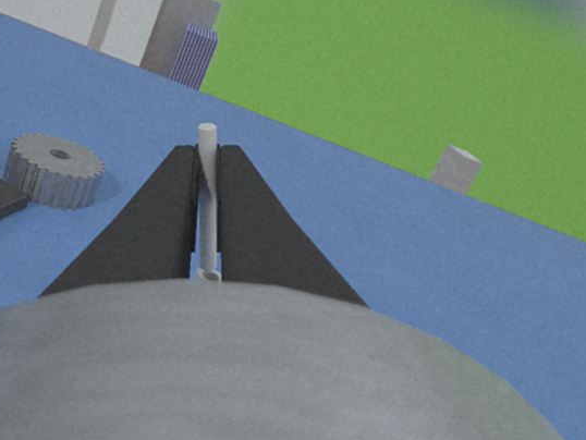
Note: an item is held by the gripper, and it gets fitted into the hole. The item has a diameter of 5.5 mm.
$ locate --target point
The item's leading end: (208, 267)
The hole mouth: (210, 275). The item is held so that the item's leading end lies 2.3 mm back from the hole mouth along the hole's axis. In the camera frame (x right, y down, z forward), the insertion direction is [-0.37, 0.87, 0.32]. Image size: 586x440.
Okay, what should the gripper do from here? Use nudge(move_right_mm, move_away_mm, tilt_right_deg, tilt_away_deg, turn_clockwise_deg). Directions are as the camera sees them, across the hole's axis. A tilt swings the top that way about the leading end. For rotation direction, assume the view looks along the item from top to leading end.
nudge(1.7, 0.3, 21, 6, 0)
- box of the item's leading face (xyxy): [201, 264, 214, 271]
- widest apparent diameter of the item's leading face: 13 px
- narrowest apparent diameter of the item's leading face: 7 px
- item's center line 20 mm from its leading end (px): (207, 212)
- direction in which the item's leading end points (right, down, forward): [0.01, 0.93, 0.36]
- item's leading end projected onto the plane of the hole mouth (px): (205, 273)
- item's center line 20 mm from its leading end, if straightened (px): (231, 216)
